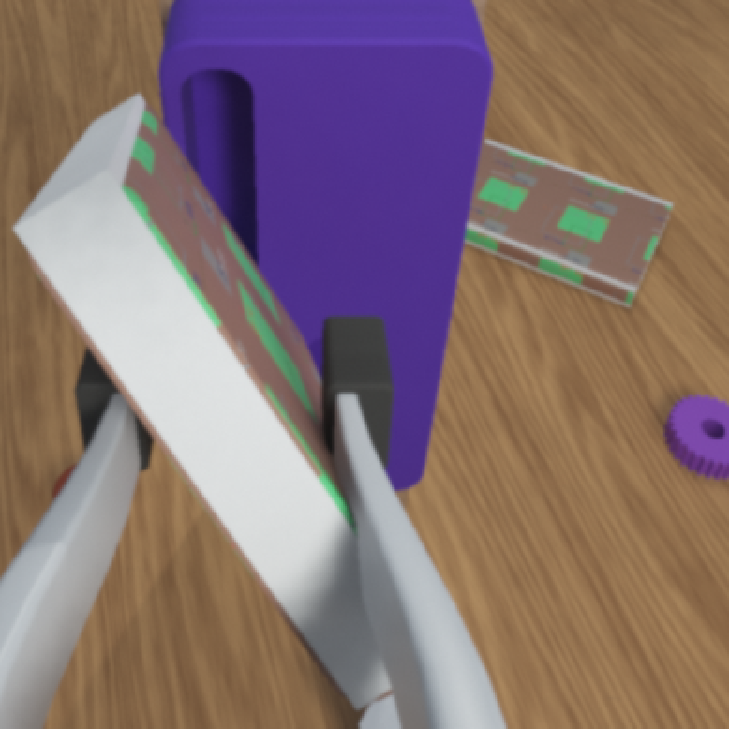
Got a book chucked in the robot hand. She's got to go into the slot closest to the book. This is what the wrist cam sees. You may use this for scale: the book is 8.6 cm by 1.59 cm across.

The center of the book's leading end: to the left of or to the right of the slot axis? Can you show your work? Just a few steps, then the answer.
Leading end at (206, 243), slot at (223, 200)
Gap along the axis ≈ 19.8 mm
Pushed straight in, it lands at (210, 194)
Its miss has a component of 13.0 px to the left
Scale that way ≈ 3.52 px/mm
Offset = 13.0 / 3.52 = 3.7 mm
Answer: Left

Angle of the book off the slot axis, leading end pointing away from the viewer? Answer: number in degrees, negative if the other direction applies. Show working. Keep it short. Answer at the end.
If it were straight, the book would be seen about 45° from end-on
It's seen about 14° from end-on
Its tail end leans 45 - 14 = 31° toward the viewer, so its leading end points away from the viewer
Answer: 31

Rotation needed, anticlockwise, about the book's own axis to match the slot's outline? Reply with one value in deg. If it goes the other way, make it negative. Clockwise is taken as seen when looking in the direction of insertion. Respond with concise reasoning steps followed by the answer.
Across its leading end, its midline runs from (180, 259) to (231, 227)
Matched to the slot, that would run from (176, 245) to (235, 241)
So it's rolled about 30° anticlockwise
Answer: -30

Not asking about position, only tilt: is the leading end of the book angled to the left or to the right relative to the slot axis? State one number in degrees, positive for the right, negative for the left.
-4

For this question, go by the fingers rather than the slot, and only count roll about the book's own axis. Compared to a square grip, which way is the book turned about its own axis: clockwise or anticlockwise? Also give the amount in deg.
32° anticlockwise

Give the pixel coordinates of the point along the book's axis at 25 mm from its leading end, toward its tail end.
(210, 267)

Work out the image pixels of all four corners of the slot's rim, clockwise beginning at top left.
(178, 69), (252, 69), (259, 304), (199, 304)

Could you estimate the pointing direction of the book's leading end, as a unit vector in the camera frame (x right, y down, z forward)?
[-0.13, -0.16, 0.98]
